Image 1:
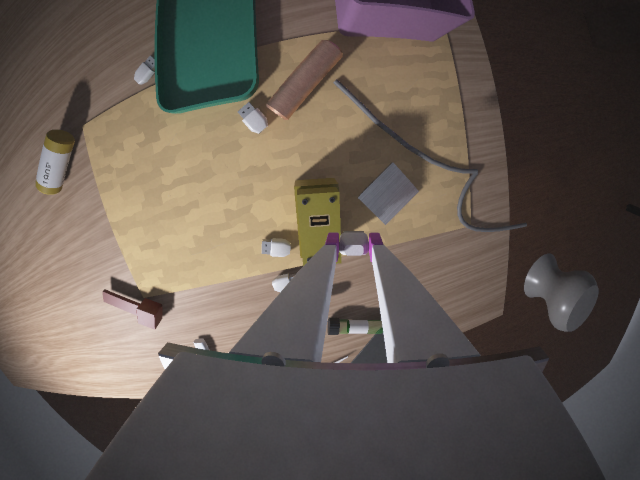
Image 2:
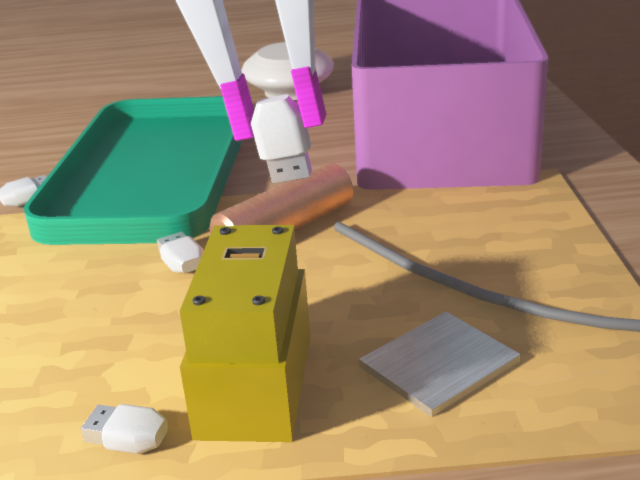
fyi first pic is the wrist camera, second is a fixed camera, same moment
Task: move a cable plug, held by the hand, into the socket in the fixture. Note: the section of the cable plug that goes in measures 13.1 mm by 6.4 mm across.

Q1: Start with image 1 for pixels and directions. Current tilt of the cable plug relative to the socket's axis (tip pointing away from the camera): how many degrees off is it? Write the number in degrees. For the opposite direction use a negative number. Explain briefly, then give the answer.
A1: If it were straight, the cable plug would be seen about 23° from end-on
It's seen about 17° from end-on
Its back end leans 23 - 17 = 6° nearer to the camera, so its tip points further from the camera
So: +6

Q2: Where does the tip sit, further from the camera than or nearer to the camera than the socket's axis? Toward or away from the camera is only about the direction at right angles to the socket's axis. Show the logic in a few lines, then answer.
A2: Image 1: tip at [353, 235], socket at [319, 220]
Image 2: tip at [292, 177], socket at [244, 253]
Let g be the gap along the axis, d the offset away from image 1's camera, and s the offset to the right in image 1
s ≈ 18.8 mm
In image 1 it looks 14.1 mm out along the axis: 0.31 g + 0.94 d - 0.14 s = 14.1
In image 2 it looks 23.7 mm out along the axis: 0.87 g - 0.5 d + 0.03 s = 23.7
Solving: g = 31.0 mm, d = 7.6 mm
So: further

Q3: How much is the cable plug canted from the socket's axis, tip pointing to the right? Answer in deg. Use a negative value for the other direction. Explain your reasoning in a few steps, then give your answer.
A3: Tip at [353, 235]
20 mm back along its center line: [354, 245]
If it were straight, that would be at [359, 247]
The difference has a component of 4.9 px to the left
At about 1.71 px/mm, that's 4.9 / 1.71 = 2.9 mm
Its back end leans asin(2.9 / 20) = 8° that way, so its tip points to the right
So: +8
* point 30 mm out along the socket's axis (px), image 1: [322, 234]
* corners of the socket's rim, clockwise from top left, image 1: [310, 216], [328, 215], [328, 224], [310, 226]
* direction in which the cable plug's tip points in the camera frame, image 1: [0.10, -0.31, 0.95]
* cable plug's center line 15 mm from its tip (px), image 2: [282, 135]
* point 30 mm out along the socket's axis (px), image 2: [235, 178]
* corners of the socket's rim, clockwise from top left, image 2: [227, 248], [264, 248], [261, 258], [223, 258]
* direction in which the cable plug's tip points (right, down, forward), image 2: [0.22, 0.89, 0.40]
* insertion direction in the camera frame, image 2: [0.06, 0.87, 0.49]
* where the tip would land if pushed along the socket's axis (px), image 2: [299, 255]
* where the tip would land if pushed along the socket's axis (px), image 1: [346, 221]

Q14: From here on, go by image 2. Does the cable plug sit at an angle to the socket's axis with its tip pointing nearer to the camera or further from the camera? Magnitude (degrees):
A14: 6° nearer

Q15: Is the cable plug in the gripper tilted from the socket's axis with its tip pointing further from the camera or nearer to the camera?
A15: nearer
